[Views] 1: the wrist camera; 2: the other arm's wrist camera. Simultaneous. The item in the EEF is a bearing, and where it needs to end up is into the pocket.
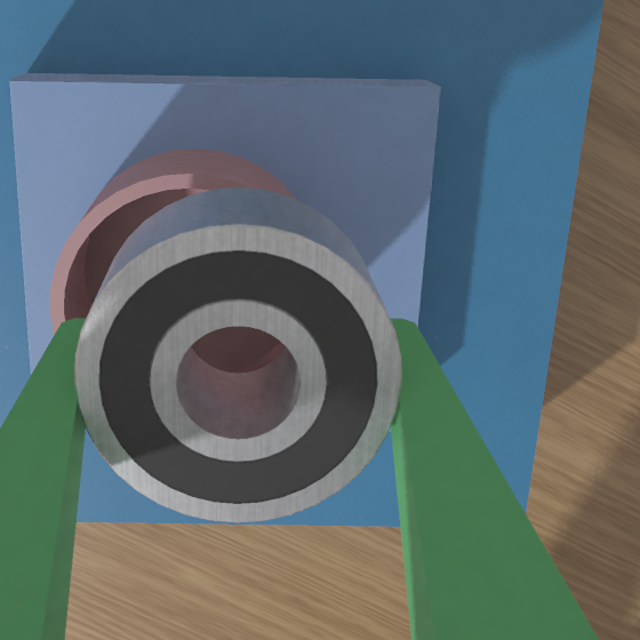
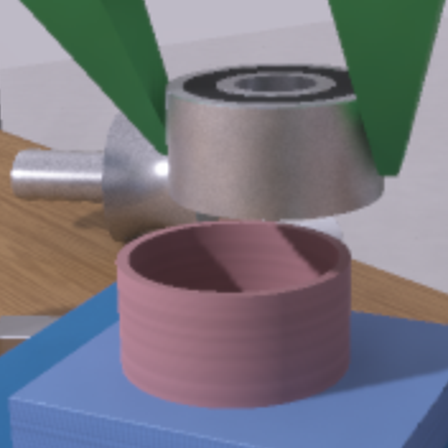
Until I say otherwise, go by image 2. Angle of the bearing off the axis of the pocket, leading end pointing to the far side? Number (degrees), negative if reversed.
0
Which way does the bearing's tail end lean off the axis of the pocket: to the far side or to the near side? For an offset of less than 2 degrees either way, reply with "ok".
ok
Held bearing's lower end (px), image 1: (238, 324)
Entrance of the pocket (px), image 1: (190, 313)
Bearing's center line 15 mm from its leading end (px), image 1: (238, 362)
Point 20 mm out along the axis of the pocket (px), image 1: (184, 358)
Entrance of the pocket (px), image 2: (233, 255)
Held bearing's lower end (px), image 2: (275, 188)
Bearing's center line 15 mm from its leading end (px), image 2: (275, 118)
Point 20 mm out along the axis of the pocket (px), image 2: (231, 164)
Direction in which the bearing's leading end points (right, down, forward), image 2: [0.03, 0.93, 0.35]
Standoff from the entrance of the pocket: 14.7 mm
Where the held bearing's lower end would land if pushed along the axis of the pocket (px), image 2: (276, 254)
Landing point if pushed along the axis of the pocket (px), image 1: (238, 294)
